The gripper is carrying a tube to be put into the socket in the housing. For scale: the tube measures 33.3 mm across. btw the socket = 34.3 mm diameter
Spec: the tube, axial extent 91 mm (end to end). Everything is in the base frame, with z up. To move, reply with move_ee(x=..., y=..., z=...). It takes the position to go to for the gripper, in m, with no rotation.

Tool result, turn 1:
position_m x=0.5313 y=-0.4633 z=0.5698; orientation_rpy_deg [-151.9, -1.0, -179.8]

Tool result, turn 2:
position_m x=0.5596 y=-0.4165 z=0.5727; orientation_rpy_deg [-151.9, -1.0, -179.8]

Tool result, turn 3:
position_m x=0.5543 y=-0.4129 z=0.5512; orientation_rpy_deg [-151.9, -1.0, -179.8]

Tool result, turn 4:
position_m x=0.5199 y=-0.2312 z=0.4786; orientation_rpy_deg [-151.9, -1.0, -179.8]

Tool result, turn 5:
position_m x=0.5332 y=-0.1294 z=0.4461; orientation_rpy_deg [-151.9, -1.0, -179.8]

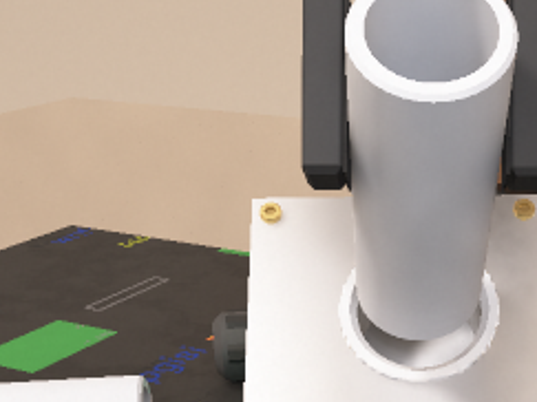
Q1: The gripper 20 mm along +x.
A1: move_ee(x=0.5532, y=-0.1294, z=0.4461)
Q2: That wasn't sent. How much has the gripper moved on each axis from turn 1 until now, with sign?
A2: x=0.0019 y=0.3339 z=-0.1237
